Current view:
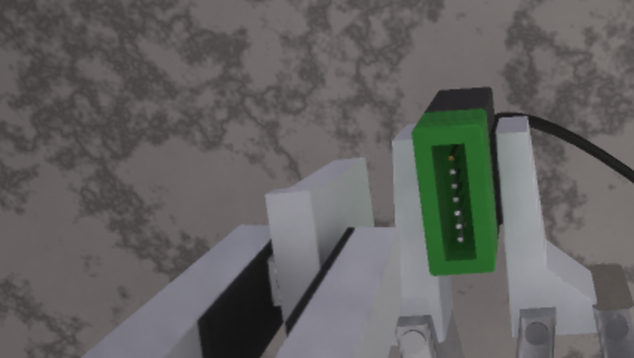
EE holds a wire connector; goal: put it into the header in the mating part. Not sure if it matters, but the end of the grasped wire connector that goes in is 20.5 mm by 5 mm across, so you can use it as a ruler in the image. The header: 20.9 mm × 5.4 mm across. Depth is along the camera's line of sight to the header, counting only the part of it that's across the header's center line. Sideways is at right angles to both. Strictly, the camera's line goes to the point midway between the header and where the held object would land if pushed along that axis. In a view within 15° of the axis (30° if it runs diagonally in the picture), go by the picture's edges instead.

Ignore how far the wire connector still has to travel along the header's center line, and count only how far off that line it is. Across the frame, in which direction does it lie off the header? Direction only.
left
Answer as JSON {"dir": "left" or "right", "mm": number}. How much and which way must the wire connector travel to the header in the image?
{"dir": "right", "mm": 12.8}
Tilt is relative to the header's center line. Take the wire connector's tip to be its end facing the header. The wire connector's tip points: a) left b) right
b
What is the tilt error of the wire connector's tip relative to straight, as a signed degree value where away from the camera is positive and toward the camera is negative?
+7°
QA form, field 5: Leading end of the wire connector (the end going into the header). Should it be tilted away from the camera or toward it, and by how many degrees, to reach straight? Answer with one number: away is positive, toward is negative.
-7°
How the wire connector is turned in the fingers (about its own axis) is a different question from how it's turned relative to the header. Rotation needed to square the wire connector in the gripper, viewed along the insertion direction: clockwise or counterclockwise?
Clockwise
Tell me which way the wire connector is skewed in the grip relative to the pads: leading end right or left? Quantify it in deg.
right, 3°
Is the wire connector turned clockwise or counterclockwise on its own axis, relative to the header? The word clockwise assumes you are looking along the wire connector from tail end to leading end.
counterclockwise
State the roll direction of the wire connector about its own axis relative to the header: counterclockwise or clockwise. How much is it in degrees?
counterclockwise, 2°
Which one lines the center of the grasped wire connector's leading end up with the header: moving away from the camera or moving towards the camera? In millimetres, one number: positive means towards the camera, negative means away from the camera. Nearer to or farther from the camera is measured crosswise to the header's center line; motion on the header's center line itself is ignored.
+7.7
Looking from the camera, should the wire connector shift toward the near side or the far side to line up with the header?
Near side
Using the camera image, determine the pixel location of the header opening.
(454, 204)
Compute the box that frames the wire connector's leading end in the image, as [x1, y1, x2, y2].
[335, 156, 382, 284]
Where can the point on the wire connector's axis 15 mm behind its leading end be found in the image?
(314, 265)
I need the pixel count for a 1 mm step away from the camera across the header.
5.6
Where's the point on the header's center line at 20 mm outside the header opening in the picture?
(431, 282)
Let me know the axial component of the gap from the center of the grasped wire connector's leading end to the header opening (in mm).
3.0 mm
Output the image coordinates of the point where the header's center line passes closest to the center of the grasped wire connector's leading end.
(451, 213)
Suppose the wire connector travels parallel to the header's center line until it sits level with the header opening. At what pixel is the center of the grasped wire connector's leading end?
(364, 211)
